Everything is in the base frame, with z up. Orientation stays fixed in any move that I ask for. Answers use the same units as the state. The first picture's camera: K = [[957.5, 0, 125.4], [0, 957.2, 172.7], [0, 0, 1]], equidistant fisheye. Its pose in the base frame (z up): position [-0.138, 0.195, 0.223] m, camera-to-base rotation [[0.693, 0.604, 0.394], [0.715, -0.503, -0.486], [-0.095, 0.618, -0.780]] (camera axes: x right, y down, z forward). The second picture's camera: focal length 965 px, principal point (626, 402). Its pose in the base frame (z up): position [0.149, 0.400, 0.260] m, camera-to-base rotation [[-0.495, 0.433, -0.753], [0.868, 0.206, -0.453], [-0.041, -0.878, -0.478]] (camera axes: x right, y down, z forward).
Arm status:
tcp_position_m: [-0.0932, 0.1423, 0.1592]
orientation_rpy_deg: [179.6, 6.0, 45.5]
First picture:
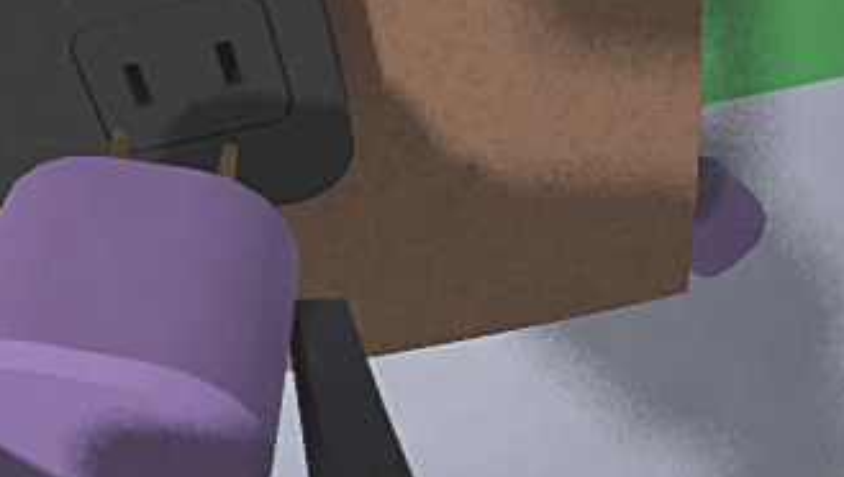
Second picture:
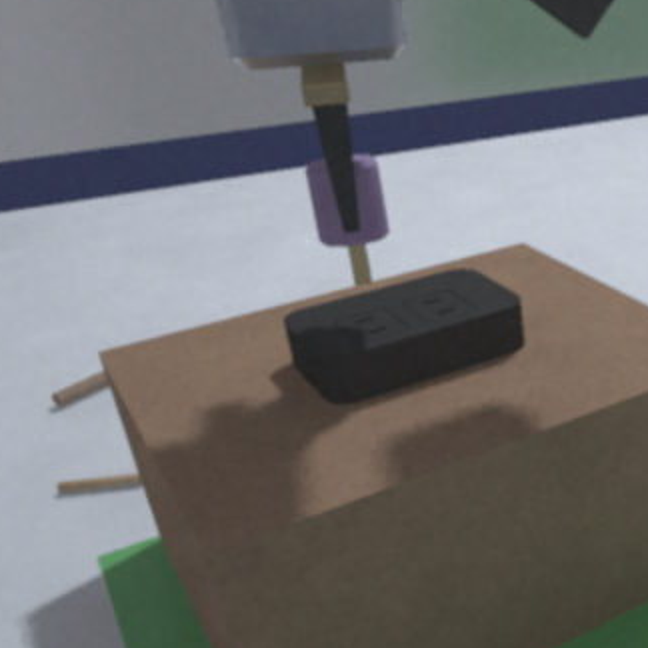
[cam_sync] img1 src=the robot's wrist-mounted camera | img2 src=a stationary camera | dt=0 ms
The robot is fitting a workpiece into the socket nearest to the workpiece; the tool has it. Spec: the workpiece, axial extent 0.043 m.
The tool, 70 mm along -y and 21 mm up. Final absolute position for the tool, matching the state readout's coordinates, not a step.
[-0.0932, 0.0723, 0.1802]
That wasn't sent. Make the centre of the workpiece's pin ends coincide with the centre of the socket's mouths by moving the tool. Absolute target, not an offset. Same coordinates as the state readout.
[-0.0930, 0.1422, 0.1411]
